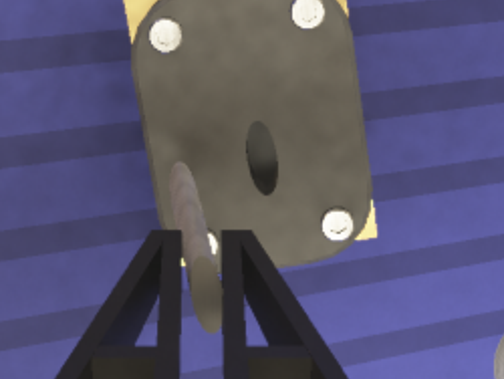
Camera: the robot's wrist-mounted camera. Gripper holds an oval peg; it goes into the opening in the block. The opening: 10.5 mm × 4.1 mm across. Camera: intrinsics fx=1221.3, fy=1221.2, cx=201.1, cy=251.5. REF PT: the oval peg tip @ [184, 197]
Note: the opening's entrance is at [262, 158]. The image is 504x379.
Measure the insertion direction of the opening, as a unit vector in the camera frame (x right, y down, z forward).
[0.04, -0.29, 0.96]
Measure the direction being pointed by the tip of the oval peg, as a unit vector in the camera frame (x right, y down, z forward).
[-0.11, -0.45, 0.88]
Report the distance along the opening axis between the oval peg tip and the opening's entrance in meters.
Unclear when looking along the axis: about 0.0080 to 0.0260 m. A look from the side would settle it.
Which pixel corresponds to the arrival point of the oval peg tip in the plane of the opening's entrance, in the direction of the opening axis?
[189, 174]
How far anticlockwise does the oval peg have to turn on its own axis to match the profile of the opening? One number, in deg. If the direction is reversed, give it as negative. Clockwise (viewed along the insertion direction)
+1
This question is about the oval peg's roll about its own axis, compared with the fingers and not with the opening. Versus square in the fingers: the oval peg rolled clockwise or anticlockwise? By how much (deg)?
Anticlockwise, 8°
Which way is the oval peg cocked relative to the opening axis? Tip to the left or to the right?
Left
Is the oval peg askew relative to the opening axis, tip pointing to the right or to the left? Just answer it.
Left
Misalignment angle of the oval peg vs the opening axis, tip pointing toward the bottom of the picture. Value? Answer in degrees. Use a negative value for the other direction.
-10
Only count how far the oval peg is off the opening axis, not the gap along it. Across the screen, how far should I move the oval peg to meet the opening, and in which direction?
10.0 mm to the right
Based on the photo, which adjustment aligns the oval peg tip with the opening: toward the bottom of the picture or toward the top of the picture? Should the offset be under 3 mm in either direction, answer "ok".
ok
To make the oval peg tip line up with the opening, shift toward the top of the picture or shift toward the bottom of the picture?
Up
